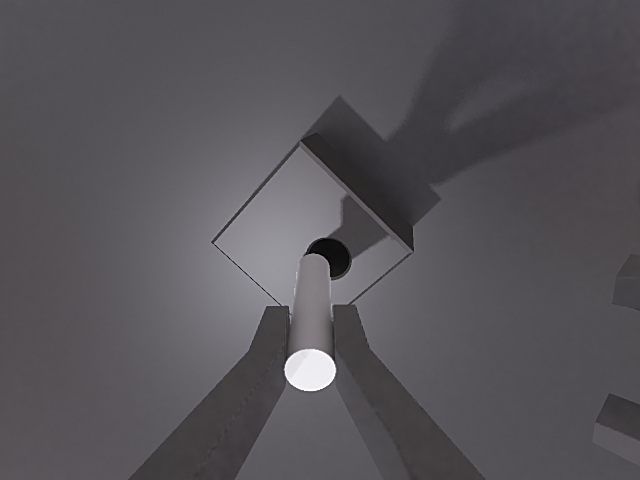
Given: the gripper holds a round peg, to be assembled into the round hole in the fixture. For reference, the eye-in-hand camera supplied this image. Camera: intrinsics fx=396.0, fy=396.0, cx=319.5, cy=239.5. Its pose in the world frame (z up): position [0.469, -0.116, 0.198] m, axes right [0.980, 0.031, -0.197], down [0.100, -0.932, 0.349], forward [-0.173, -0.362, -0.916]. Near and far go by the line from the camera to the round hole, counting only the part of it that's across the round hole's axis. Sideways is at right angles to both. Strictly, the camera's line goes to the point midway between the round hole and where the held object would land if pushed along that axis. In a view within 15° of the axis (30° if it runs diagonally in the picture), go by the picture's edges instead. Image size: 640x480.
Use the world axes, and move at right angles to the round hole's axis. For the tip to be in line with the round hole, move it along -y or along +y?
+y
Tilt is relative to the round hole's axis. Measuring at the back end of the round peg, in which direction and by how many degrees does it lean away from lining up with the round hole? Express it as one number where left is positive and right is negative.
-10.5°
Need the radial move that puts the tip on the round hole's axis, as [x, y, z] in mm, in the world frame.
[6.2, 4.2, 0.0]
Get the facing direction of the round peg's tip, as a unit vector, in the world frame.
[-0.20, -0.01, -0.98]
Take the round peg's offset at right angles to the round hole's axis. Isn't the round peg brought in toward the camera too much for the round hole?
No
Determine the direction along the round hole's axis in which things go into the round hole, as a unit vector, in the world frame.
[0.00, 0.00, -1.00]
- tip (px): [313, 268]
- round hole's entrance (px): [328, 259]
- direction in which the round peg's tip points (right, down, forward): [0.00, -0.36, 0.93]
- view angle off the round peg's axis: 25.0°
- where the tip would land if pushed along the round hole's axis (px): [314, 266]
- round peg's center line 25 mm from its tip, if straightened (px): [300, 294]
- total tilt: 11.5°
